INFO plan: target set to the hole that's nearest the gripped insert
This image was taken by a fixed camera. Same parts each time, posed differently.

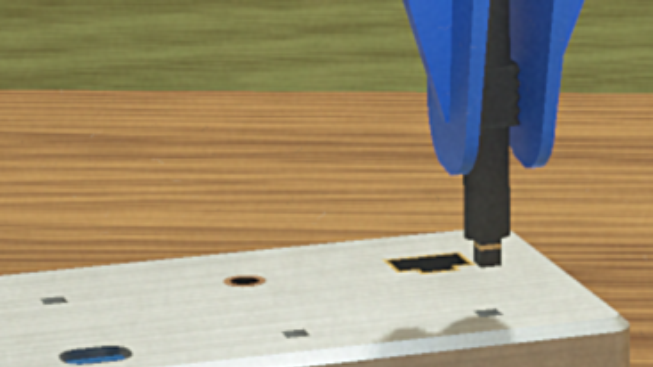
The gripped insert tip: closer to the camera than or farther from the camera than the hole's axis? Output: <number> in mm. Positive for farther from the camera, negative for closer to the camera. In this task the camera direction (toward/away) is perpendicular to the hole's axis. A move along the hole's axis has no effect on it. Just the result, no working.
0.0

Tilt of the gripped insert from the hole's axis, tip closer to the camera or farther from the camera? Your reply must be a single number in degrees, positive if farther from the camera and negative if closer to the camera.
0

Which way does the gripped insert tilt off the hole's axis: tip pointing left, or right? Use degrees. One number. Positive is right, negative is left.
0

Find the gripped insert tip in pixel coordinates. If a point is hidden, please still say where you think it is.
(487, 264)

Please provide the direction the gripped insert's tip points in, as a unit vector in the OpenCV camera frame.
[0.00, 0.94, 0.35]

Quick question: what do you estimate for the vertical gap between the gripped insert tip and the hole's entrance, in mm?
7.8

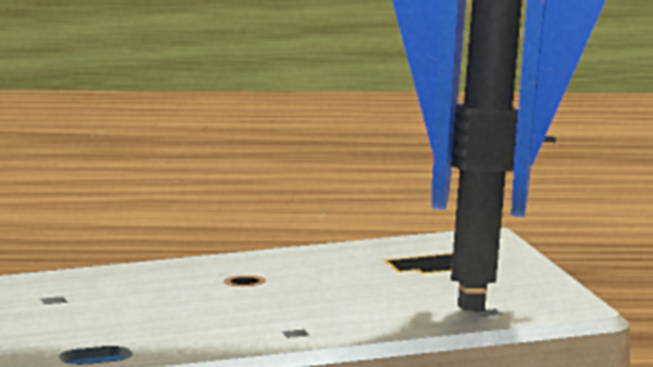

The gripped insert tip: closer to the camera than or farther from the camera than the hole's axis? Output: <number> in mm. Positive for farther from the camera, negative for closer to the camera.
0.5

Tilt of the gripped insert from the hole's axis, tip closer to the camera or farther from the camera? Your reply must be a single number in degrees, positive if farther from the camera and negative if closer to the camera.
-6

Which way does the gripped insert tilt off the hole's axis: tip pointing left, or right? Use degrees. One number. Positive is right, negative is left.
-6

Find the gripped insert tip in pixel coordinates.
(471, 309)

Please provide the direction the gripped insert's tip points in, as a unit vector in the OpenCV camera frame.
[-0.09, 0.97, 0.24]

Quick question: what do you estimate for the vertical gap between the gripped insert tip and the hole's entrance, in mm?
0.5

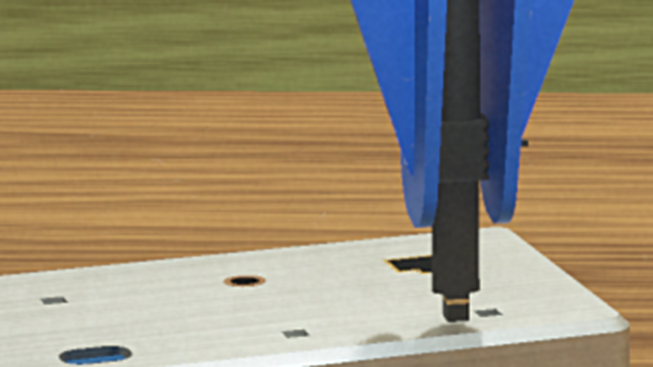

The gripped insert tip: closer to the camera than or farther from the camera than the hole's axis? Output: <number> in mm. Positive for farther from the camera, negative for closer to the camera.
-6.6

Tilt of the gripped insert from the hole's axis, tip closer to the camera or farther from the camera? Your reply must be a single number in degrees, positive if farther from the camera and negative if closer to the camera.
-1

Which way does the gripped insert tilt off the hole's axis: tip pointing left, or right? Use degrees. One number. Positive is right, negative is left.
0

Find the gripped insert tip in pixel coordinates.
(456, 318)

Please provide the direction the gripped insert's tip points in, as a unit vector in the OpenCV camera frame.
[-0.01, 0.95, 0.33]

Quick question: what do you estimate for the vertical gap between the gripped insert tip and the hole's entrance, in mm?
1.1

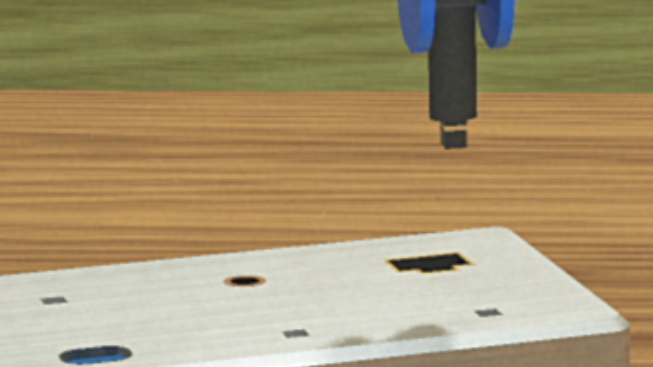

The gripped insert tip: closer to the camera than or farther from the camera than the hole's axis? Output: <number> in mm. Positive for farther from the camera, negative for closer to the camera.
2.6

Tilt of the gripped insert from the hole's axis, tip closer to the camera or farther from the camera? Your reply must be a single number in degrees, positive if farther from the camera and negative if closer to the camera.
0

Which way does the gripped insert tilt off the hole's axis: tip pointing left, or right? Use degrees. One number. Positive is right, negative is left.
0

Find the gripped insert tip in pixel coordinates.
(453, 146)

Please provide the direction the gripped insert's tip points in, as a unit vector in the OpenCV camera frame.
[0.00, 0.94, 0.35]

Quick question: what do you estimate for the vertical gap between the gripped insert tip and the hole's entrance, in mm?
25.8

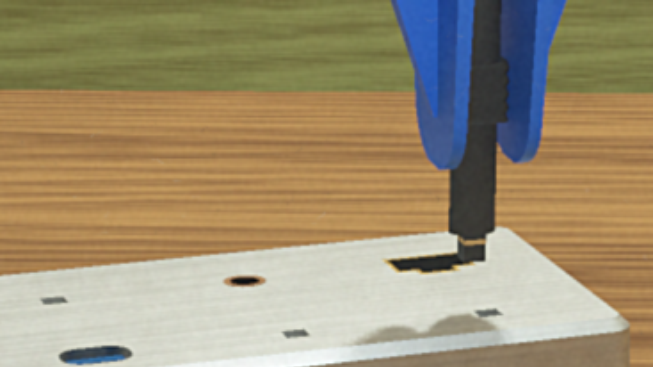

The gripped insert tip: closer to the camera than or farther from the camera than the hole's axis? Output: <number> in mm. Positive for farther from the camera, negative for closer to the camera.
1.1

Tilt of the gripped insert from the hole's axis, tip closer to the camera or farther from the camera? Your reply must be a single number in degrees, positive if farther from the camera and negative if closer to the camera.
1

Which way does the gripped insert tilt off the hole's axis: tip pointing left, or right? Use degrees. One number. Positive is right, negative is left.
-2

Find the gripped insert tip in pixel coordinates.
(471, 259)

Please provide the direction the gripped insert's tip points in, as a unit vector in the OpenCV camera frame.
[-0.03, 0.93, 0.37]

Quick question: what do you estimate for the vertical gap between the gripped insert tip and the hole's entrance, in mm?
8.3

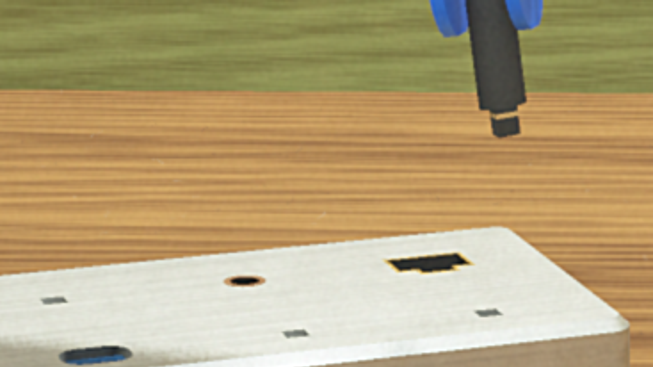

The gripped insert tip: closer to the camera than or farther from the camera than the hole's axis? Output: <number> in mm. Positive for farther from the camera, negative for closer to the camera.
-4.2

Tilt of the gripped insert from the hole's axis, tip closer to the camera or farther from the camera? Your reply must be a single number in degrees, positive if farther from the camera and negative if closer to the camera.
-3

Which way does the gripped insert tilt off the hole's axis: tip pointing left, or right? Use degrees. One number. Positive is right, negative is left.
7

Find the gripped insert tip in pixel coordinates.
(506, 134)

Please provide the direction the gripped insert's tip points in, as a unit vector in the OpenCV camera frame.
[0.12, 0.95, 0.30]

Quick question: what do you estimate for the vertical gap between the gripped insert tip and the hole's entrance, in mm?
29.2

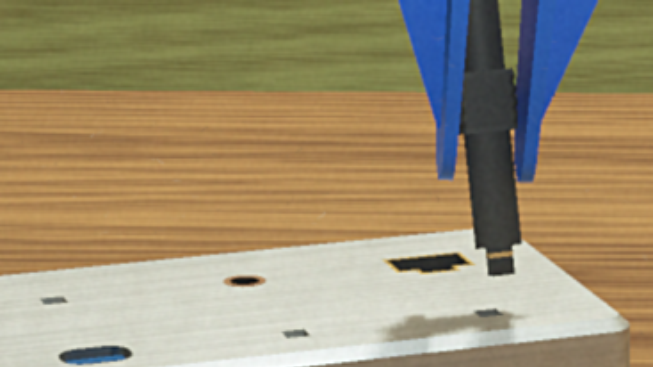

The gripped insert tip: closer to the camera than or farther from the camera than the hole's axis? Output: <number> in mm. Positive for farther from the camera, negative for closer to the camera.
1.3

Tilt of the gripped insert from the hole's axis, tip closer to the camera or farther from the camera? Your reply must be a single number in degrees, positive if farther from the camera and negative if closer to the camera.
-13

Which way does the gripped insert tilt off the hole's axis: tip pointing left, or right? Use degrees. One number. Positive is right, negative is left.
5

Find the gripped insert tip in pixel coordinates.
(501, 275)

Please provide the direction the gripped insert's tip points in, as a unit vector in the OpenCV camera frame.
[0.10, 0.99, 0.12]

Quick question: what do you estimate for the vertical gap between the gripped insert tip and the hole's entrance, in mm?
5.7

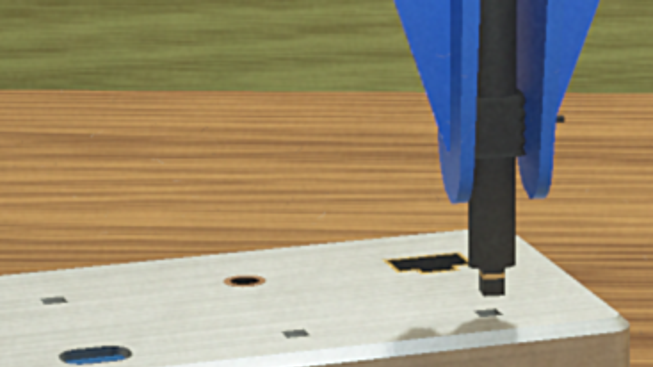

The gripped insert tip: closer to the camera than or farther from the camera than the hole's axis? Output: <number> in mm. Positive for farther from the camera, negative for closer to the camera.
-2.6

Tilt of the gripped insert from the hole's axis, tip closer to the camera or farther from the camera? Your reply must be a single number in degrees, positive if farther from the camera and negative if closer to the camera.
0

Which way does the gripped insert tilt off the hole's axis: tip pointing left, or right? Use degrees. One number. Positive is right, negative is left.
0

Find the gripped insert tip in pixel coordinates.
(492, 293)

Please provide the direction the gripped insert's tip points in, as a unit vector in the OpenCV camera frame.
[-0.01, 0.94, 0.34]

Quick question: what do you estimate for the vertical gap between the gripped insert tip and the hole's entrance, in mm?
3.9
